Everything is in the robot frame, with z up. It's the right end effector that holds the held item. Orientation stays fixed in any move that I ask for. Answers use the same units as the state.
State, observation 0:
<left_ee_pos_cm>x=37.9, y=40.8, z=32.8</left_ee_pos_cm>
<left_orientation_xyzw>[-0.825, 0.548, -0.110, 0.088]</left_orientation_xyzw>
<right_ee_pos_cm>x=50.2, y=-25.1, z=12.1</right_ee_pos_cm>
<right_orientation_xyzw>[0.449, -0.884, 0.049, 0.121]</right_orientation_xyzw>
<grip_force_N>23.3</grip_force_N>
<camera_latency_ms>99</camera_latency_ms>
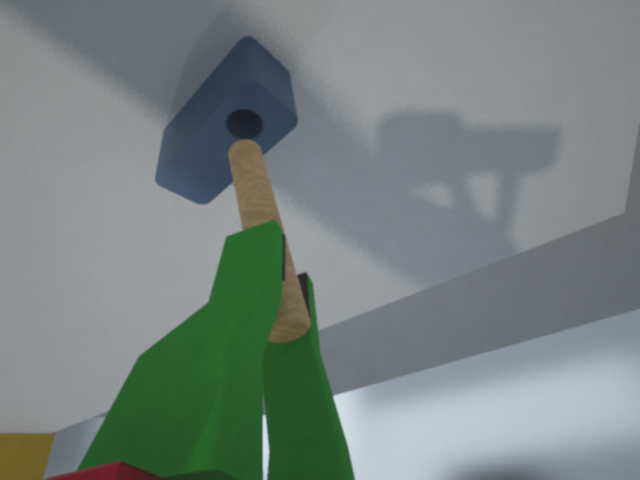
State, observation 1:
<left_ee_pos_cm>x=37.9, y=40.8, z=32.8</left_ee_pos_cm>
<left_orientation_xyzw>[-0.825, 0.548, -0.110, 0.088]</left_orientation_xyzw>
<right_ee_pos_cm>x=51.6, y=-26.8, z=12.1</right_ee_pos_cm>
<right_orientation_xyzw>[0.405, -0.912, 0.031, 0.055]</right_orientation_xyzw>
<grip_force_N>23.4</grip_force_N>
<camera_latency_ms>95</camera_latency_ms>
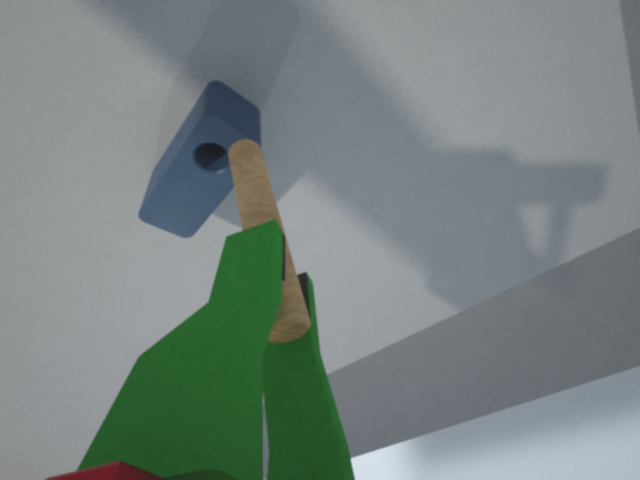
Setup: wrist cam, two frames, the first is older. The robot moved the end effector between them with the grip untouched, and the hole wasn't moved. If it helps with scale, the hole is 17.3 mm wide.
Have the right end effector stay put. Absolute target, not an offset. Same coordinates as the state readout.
x=51.6, y=-26.8, z=12.1
